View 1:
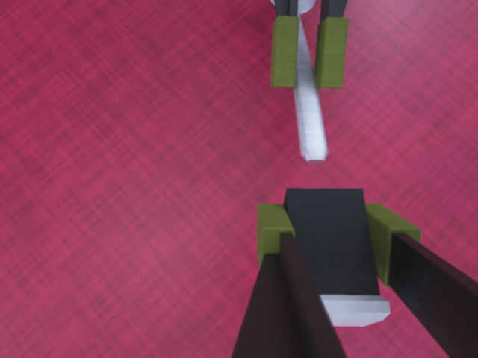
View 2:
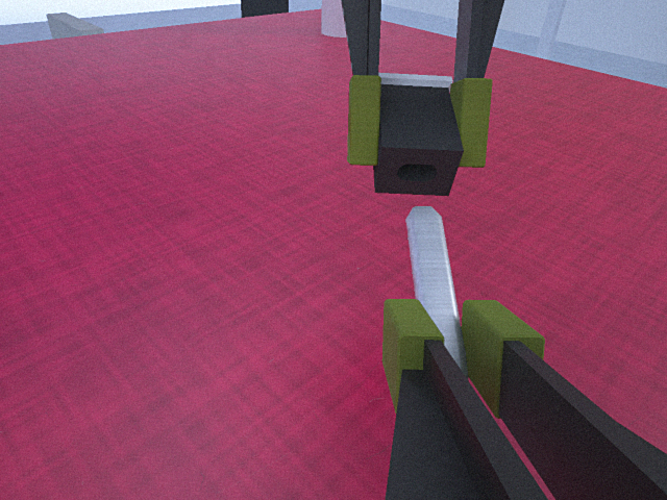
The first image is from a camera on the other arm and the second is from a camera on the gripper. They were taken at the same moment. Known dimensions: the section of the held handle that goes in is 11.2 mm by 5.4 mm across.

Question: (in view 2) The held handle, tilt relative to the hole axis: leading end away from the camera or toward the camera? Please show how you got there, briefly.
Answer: If it were straight, the held handle would be seen about 48° from end-on
It's seen about 51° from end-on
Its back end leans 51 - 48 = 3° away from the camera, so its leading end points toward the camera
=> toward
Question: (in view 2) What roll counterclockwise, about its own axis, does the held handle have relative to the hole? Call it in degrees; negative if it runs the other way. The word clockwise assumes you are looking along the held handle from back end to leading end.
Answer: 2
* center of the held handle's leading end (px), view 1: (315, 161)
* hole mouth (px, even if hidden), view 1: (319, 200)
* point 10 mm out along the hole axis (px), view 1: (317, 177)
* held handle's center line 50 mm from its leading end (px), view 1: (303, 74)
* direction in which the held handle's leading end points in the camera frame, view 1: [0.00, 0.85, -0.52]
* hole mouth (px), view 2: (417, 172)
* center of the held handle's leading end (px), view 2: (422, 209)
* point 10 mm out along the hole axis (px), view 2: (420, 193)
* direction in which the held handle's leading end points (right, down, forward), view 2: [-0.01, -0.81, 0.58]
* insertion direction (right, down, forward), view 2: [0.01, -0.78, 0.63]
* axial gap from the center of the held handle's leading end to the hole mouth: 17.1 mm
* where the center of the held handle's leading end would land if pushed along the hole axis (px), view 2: (417, 172)
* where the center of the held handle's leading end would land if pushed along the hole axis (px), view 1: (319, 200)
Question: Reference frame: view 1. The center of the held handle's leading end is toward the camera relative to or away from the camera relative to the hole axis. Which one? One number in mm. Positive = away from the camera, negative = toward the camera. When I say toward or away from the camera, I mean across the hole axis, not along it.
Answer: 0.0
